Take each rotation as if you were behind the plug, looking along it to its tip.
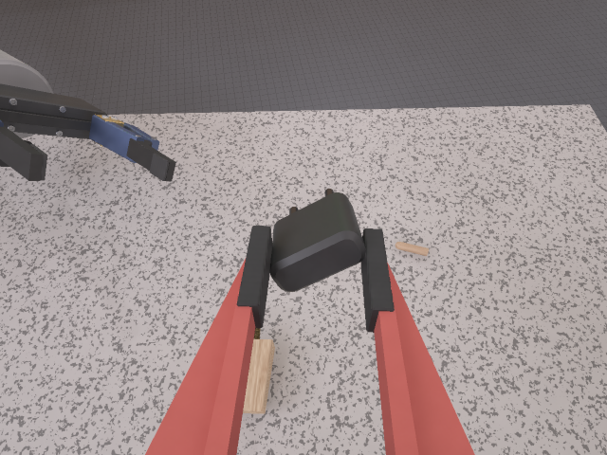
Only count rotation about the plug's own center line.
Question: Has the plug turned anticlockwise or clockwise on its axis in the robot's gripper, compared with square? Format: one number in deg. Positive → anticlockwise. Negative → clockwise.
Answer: 29
